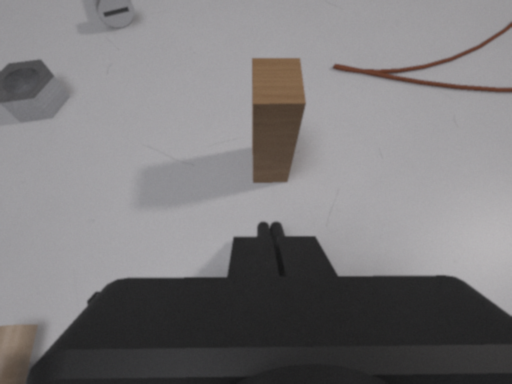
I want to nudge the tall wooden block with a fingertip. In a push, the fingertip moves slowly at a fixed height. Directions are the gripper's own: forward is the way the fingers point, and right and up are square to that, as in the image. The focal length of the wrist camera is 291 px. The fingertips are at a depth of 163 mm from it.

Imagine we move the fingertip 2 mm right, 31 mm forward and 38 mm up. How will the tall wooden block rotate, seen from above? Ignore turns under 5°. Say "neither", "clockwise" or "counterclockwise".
neither

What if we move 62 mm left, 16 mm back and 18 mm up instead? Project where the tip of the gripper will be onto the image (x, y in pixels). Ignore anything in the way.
(144, 217)
